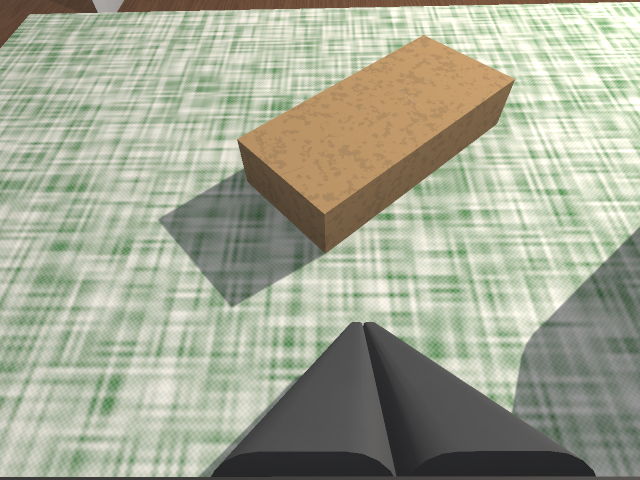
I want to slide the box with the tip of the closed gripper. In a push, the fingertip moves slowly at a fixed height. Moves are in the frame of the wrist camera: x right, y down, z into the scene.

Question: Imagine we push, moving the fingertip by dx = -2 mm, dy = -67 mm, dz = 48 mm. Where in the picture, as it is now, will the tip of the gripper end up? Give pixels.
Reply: (347, 164)

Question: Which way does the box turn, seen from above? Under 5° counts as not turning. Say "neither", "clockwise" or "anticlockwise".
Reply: clockwise

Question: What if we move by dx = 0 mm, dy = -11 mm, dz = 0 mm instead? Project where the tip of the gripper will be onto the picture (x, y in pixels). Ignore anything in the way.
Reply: (362, 302)
